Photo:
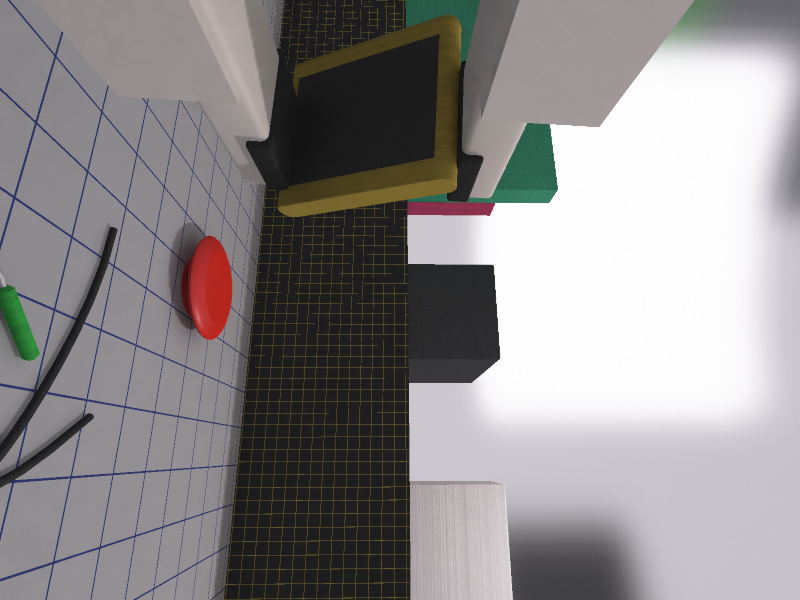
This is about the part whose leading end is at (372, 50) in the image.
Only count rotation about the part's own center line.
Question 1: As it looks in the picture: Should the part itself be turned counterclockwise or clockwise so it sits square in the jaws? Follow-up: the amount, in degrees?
clockwise, 27°
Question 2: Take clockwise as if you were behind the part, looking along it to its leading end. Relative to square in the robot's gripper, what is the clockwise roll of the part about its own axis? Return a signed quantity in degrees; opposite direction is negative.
-27
